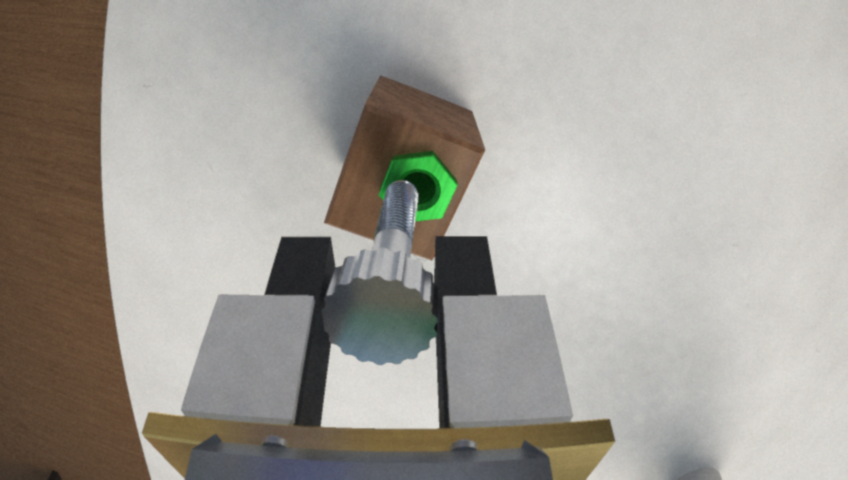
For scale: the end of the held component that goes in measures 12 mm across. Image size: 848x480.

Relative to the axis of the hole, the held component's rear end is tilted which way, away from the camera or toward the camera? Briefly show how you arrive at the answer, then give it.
If it were straight, the held component would be seen about 24° from end-on
It's seen about 26° from end-on
Its rear end leans 26 - 24 = 2° away from the camera, so its leading end points toward the camera
Answer: Away
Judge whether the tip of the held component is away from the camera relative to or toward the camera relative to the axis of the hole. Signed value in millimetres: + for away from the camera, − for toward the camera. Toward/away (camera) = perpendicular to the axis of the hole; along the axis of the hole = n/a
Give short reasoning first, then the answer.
Leading end at [401, 194], hole at [417, 190]
Gap along the axis ≈ 1.3 mm
Pushed straight in, it lands at [402, 192]
Its miss has a component of 3.6 px away from the camera
Scale that way ≈ 2.49 px/mm
Offset = 3.6 / 2.49 = 1.4 mm
Answer: 1.4
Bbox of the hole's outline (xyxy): [399, 173, 435, 206]
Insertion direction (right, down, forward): [0.01, -0.50, 0.87]
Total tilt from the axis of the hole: 3 degrees
